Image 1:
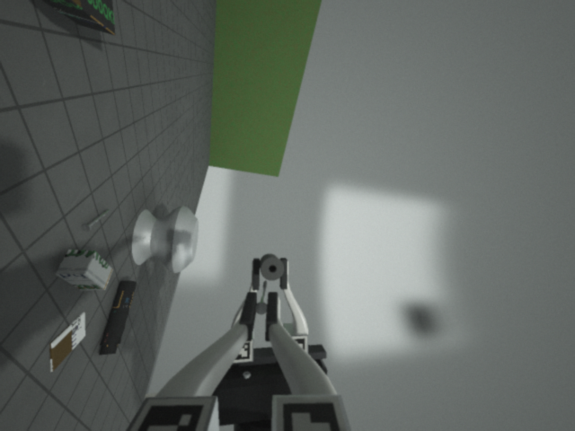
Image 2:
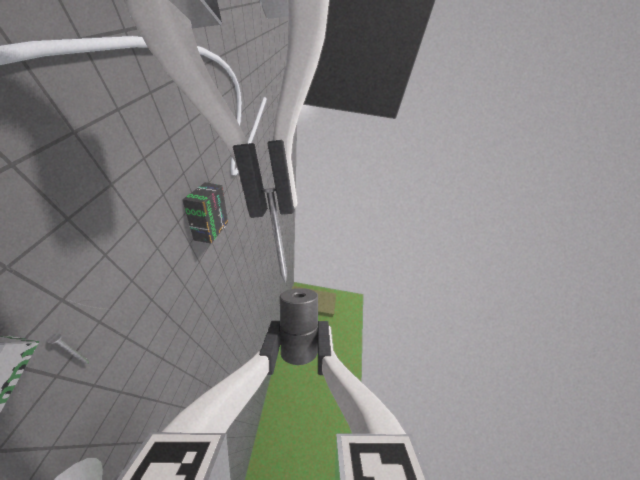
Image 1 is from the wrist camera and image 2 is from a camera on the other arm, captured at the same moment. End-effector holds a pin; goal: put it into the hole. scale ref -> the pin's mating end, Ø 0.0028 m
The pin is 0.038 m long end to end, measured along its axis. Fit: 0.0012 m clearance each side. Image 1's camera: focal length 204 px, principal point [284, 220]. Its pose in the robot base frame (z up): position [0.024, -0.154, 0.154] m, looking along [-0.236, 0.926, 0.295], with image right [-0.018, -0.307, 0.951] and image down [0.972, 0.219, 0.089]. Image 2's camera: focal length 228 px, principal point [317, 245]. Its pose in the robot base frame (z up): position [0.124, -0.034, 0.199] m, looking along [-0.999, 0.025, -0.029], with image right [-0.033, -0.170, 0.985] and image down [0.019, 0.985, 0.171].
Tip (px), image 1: [265, 280]
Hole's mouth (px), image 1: [272, 268]
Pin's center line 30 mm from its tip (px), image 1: [262, 301]
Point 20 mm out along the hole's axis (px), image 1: [275, 273]
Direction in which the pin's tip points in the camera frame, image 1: [-0.03, -0.07, 1.00]
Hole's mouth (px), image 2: [299, 294]
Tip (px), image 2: [285, 283]
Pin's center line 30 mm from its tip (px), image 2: [273, 210]
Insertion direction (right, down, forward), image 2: [-0.01, 0.98, 0.18]
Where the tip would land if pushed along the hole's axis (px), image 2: [285, 300]
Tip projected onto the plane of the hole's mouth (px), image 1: [265, 278]
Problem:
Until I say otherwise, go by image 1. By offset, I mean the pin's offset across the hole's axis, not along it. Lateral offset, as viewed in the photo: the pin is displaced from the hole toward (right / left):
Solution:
Left
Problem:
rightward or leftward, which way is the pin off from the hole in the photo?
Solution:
leftward
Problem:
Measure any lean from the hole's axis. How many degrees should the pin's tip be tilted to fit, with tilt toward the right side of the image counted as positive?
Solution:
-7°
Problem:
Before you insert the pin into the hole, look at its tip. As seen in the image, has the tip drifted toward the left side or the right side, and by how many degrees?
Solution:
The right side, 7 degrees
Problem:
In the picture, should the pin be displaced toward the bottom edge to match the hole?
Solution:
No
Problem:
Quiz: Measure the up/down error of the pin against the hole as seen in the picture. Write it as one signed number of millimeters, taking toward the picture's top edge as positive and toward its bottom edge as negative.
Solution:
-6.5 mm
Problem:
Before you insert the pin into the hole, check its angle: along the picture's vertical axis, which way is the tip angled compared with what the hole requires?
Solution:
Up
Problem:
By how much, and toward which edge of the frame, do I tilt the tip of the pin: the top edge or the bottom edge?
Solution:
8° toward the bottom edge
